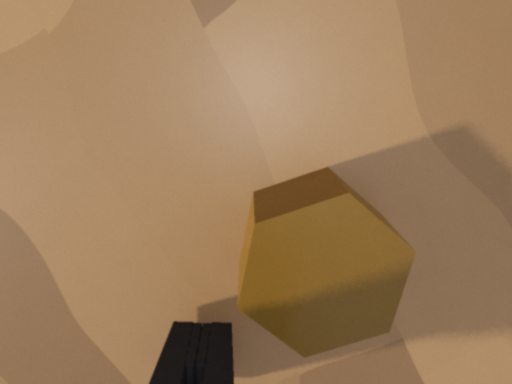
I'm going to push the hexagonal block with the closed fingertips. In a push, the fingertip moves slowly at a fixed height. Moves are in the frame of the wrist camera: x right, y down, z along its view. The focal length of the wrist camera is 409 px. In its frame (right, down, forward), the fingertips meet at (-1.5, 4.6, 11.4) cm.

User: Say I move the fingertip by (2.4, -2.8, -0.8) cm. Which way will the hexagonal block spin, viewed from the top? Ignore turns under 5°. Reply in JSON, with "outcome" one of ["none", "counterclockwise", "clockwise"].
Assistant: {"outcome": "none"}

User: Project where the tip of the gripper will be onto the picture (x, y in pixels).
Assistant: (293, 262)

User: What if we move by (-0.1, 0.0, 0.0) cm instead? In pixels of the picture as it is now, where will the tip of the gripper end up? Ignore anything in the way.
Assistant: (197, 358)

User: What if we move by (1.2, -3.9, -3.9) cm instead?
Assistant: (241, 232)

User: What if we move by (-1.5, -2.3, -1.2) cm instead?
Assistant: (135, 285)

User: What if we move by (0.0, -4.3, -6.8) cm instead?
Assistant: (121, 218)
